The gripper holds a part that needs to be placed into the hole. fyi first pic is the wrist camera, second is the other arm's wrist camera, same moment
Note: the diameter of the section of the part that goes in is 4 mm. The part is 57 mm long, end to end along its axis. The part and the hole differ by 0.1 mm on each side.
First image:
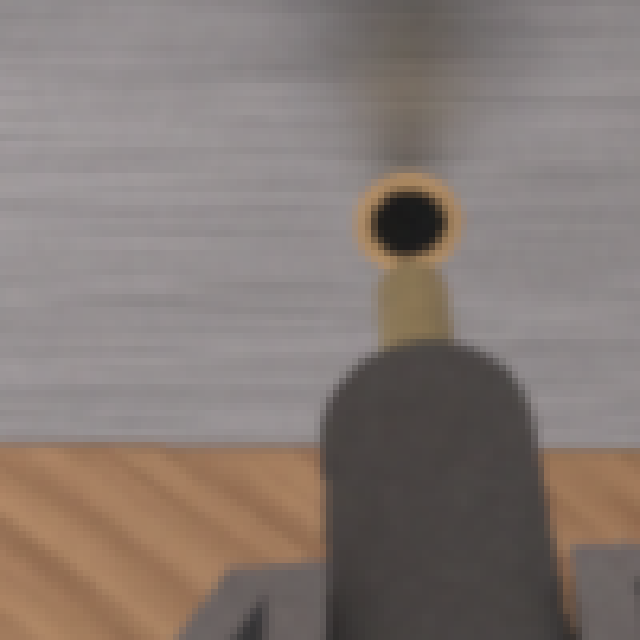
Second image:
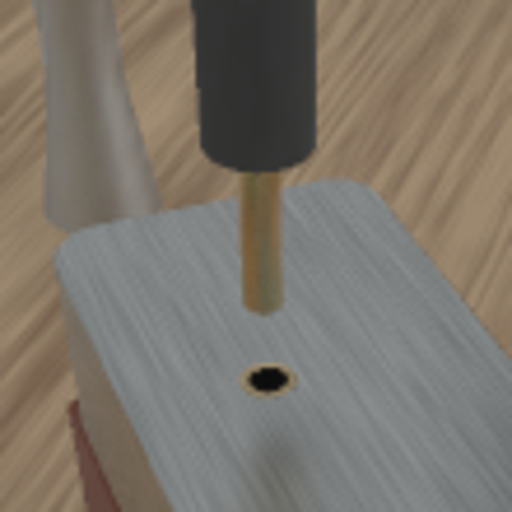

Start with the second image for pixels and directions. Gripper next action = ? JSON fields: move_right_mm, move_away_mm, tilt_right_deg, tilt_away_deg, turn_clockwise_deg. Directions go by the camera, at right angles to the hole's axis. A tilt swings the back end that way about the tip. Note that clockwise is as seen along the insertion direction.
{"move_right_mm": 0.0, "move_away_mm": 0.0, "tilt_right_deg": -2, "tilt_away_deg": 1, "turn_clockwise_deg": 0}
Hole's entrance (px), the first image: [408, 223]
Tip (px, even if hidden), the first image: [411, 291]
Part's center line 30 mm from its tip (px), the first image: [439, 550]
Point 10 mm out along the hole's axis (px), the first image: [411, 299]
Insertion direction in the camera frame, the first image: [0.08, -0.49, 0.87]
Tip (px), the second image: [263, 307]
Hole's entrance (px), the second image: [268, 380]
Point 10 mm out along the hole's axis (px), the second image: [262, 298]
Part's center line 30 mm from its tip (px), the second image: [254, 17]
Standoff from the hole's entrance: 9 mm
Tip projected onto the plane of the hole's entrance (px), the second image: [268, 380]
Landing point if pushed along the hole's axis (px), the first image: [408, 223]
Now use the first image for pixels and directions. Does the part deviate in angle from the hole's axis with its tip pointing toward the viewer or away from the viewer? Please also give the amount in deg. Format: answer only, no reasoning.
Away, 1°
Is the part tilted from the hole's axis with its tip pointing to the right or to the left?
Left
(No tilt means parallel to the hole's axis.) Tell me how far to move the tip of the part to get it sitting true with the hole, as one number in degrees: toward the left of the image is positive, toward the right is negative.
-2°
